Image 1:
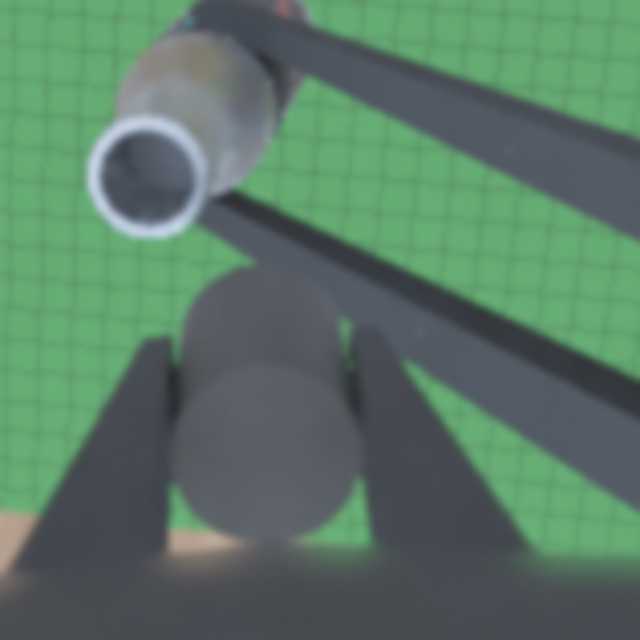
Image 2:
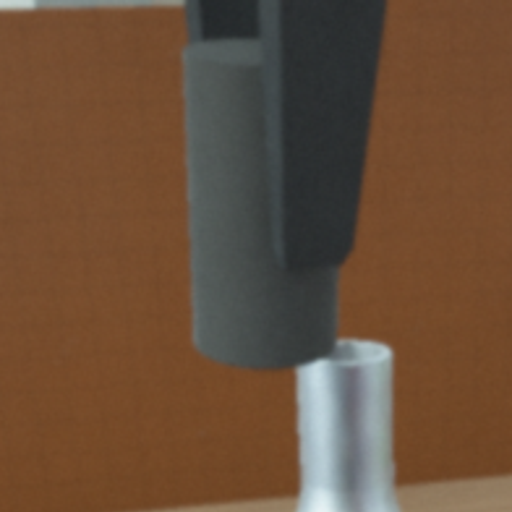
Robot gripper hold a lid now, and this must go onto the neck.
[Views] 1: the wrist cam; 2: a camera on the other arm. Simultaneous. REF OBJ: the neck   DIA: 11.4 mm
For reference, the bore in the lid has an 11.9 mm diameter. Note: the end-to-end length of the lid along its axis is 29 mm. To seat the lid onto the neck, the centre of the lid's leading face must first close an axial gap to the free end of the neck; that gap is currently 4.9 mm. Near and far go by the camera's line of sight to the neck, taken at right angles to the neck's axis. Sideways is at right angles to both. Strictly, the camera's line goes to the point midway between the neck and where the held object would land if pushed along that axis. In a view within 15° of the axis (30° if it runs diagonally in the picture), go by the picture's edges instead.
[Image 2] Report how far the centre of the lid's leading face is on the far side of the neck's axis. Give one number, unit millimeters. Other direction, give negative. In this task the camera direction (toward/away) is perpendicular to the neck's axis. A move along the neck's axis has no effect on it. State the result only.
-16
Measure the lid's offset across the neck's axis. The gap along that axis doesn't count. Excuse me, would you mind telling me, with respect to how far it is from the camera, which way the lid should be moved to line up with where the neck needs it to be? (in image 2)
Farther from the camera
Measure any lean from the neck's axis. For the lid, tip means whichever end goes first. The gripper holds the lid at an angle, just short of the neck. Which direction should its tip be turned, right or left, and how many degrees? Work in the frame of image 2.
Right, 3 degrees
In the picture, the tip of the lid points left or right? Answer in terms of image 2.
left
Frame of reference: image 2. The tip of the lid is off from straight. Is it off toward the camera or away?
away
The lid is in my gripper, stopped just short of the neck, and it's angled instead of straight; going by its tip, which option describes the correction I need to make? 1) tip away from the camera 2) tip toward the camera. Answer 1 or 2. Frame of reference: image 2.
2
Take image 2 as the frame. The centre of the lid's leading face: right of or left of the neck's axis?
Left
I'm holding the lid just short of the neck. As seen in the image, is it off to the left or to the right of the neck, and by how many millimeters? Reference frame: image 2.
To the left, 9 mm
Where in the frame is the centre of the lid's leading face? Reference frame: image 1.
(261, 342)
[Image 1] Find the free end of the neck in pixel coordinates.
(147, 178)
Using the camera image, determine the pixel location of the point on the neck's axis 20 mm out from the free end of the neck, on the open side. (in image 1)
(104, 234)
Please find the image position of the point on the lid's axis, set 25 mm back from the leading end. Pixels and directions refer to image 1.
(265, 439)
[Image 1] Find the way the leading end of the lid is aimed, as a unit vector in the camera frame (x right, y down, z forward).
[0.00, -0.36, 0.93]
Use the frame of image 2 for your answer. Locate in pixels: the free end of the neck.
(343, 351)
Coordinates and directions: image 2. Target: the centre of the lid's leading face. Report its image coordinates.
(265, 344)
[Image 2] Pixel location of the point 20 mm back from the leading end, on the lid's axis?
(264, 149)
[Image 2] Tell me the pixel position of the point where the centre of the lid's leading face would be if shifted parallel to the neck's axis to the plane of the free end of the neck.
(268, 388)
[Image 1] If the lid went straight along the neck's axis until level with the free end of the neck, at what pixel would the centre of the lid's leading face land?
(267, 326)
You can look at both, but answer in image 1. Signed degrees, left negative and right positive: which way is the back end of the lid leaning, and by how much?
+7°
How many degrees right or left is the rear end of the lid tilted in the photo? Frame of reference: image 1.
7° right.
